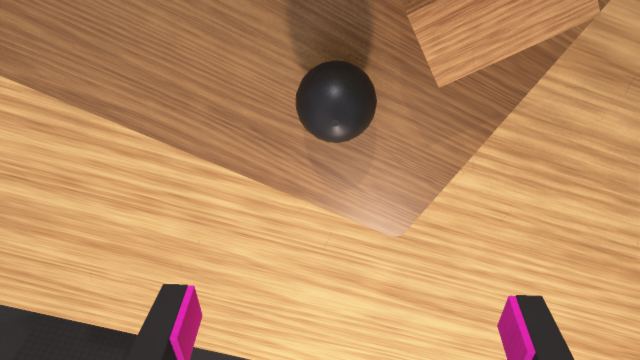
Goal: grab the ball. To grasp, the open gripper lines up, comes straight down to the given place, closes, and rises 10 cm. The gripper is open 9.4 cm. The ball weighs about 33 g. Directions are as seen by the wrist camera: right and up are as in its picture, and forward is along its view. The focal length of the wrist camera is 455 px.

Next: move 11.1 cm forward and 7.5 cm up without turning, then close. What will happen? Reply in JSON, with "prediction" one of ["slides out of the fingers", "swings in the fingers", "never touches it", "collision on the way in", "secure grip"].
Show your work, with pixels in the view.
Open fingertips: [251, 114] and [420, 116]
Their height above the table: 3.9 cm
Way in: clear.
The fingers overlap it by 0.8 cm from their tips.
They meet a corner or a slope.
That's too steep for friction to hold.
Answer: {"prediction": "slides out of the fingers"}
